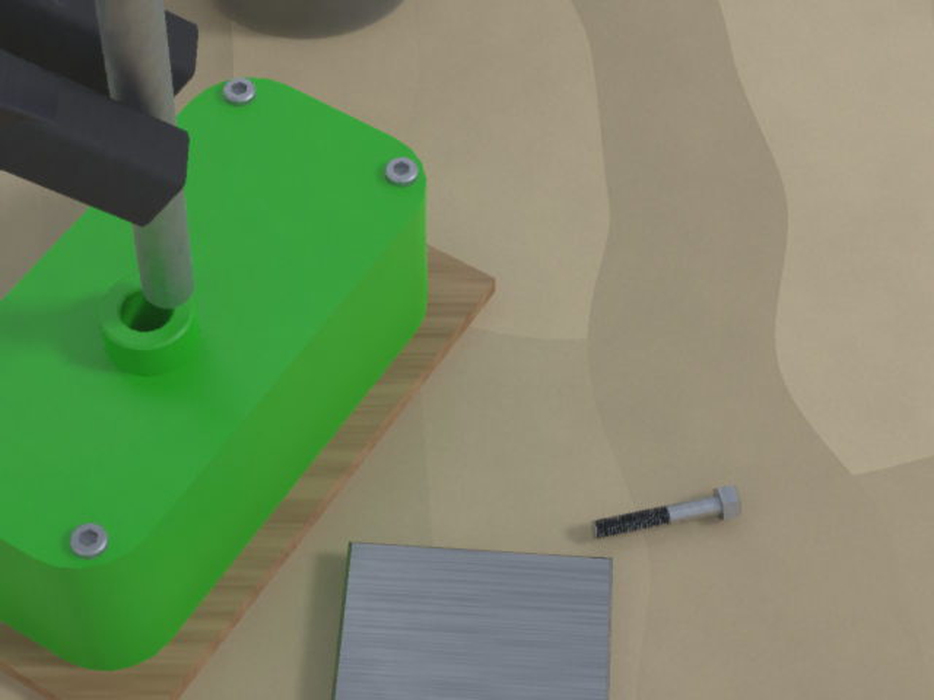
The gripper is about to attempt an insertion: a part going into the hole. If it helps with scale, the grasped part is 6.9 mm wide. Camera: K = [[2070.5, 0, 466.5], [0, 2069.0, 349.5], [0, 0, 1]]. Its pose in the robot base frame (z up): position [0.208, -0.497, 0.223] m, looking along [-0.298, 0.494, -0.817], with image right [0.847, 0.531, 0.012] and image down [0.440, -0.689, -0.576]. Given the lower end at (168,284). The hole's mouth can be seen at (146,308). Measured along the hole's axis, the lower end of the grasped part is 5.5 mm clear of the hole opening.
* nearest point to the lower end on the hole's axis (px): (141,284)
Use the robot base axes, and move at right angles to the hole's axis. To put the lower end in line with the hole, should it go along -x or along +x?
-x
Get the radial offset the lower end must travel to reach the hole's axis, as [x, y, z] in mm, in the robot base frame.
[-3.0, -1.8, 0.0]
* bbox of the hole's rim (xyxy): [119, 287, 172, 330]
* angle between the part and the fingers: 58.7°
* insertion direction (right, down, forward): [-0.01, 0.58, 0.82]
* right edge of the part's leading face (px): (193,280)
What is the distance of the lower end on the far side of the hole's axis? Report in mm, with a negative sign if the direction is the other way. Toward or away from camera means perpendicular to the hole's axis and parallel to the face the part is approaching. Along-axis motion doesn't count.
-0.9
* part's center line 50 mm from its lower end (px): (141,88)
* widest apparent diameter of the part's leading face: 53 px
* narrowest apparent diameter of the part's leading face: 47 px
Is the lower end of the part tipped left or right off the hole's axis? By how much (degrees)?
left, 0.8°
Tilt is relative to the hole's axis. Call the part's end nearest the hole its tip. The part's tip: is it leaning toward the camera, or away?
away
